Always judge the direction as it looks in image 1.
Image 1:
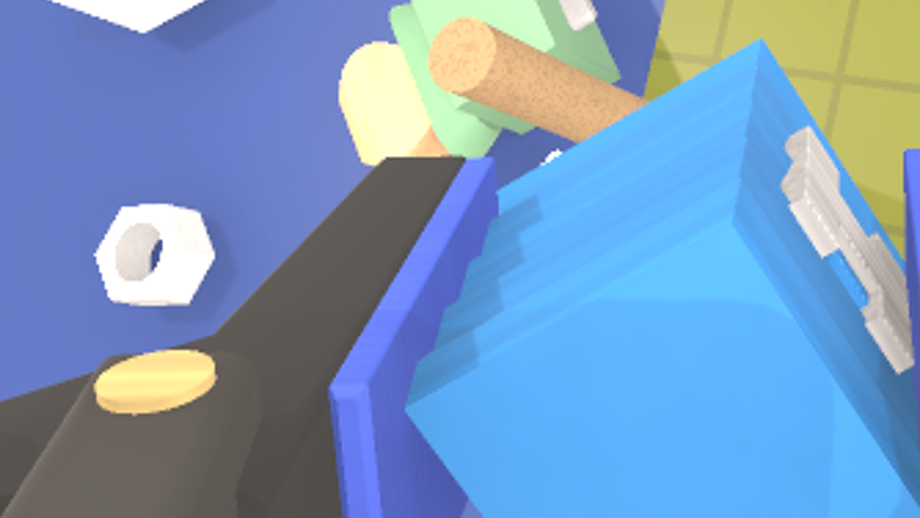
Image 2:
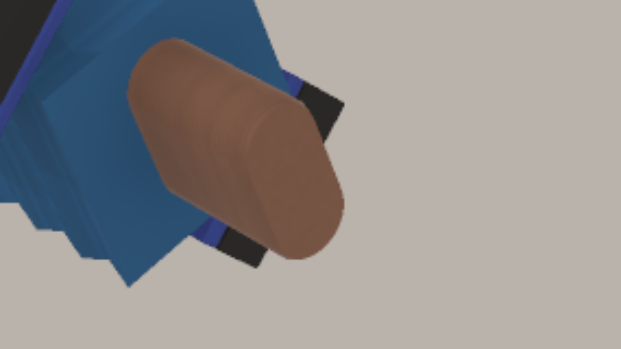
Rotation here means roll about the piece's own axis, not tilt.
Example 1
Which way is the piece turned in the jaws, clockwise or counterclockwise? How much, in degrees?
30 degrees counterclockwise
